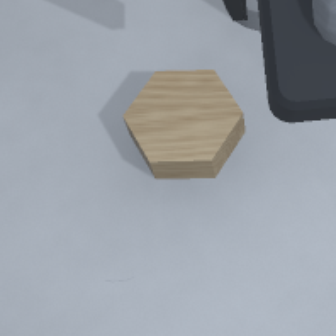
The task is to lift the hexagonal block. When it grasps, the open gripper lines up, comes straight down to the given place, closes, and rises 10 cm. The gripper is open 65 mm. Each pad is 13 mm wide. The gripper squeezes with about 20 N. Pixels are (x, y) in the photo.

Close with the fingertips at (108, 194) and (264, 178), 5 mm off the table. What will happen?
It slips out as the fingers close.
